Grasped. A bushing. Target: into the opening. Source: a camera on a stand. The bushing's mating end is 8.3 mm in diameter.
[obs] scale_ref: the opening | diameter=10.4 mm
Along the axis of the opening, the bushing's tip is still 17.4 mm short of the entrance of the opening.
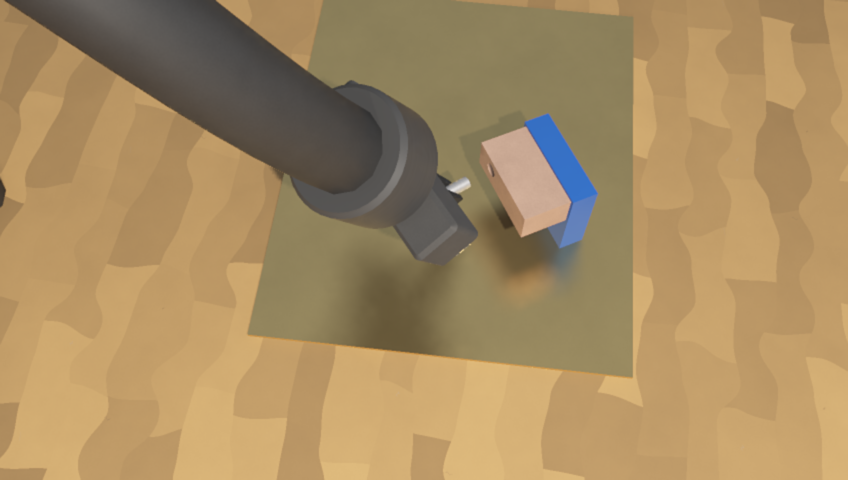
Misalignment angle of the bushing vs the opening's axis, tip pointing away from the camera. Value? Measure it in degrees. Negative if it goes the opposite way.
+5
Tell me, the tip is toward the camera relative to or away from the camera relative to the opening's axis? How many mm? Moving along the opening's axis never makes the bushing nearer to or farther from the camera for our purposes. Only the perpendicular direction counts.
Unclear from this view: probably between 3 mm toward and 7 mm away. A closer look or another angle would help.
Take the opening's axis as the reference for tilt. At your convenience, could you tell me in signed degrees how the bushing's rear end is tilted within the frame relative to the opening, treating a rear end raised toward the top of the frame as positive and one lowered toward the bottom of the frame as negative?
-8°
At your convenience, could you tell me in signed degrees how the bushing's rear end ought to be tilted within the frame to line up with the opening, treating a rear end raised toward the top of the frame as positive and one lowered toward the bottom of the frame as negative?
+8°
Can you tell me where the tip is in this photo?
[467, 181]
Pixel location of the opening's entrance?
[490, 169]
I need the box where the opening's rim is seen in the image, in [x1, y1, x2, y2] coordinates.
[487, 162, 494, 177]
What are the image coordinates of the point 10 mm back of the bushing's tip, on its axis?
[455, 188]
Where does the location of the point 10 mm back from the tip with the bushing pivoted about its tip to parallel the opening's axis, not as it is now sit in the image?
[453, 186]
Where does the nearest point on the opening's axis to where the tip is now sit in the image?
[467, 178]
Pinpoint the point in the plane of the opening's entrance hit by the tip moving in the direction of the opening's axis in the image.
[490, 173]
